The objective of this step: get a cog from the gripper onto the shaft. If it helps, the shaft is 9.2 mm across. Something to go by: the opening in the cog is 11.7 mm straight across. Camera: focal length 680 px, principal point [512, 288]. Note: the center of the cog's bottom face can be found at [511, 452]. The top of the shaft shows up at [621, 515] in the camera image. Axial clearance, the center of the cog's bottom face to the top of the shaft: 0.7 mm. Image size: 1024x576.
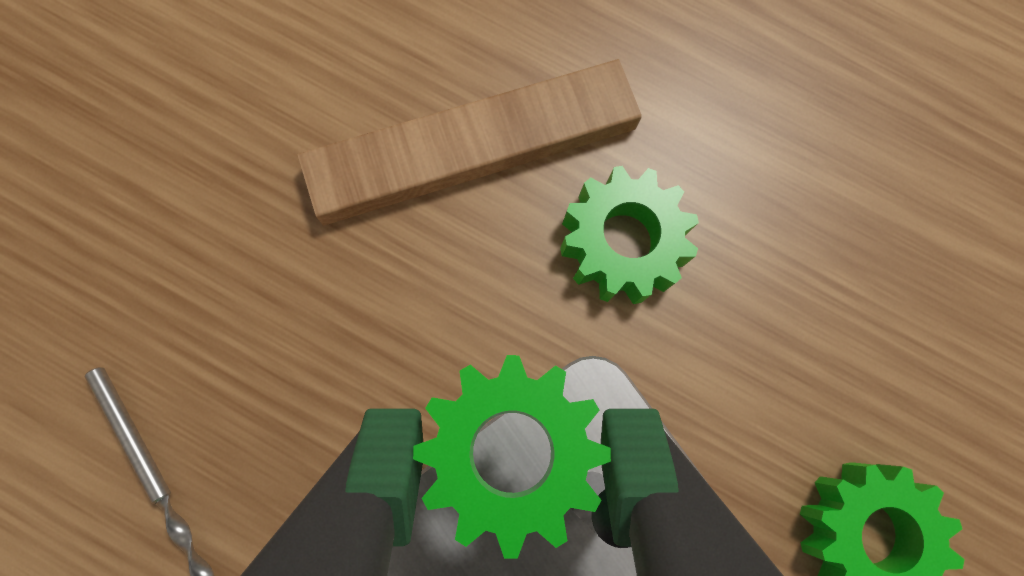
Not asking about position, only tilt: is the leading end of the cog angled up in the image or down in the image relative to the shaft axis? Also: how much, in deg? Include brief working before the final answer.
Leading end at [511, 452]
10 mm back along its center line: [511, 453]
If it were straight, that would be at [514, 455]
The difference has a component of 1.4 px up in the image
At about 7.58 px/mm, that's 1.4 / 7.58 = 0.2 mm
Its rear end leans asin(0.2 / 10) = 1° that way, so its leading end points down in the image
Answer: 1 degree down

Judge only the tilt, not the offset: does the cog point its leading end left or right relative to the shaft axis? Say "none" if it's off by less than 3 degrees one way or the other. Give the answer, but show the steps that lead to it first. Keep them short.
Leading end at [511, 452]
10 mm back along its center line: [511, 453]
If it were straight, that would be at [514, 455]
The difference has a component of 2.9 px left
At about 7.37 px/mm, that's 2.9 / 7.37 = 0.4 mm
Its rear end leans asin(0.4 / 10) = 2° that way, so its leading end points right
Answer: none

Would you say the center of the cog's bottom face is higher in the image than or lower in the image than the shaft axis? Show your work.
Leading end at [511, 452], shaft at [621, 515]
Gap along the axis ≈ 0.7 mm
Pushed straight on, it lands at [511, 452]
Its miss has a component of 64.1 px up in the image
Scale that way ≈ 6.91 px/mm
Offset = 64.1 / 6.91 = 9.3 mm
Answer: Higher

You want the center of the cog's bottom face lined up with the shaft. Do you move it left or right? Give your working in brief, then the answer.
Leading end at [511, 452], shaft at [621, 515]
Gap along the axis ≈ 0.7 mm
Pushed straight on, it lands at [511, 452]
Its miss has a component of 109.2 px left
Scale that way ≈ 6.63 px/mm
Offset = 109.2 / 6.63 = 16.5 mm
Answer: Right

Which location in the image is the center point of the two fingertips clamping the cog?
[512, 432]

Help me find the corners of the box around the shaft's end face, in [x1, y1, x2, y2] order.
[591, 484, 652, 548]

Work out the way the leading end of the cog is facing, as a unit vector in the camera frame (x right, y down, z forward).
[0.00, 0.22, 0.98]

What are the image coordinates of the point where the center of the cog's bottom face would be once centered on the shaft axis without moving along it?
[622, 516]
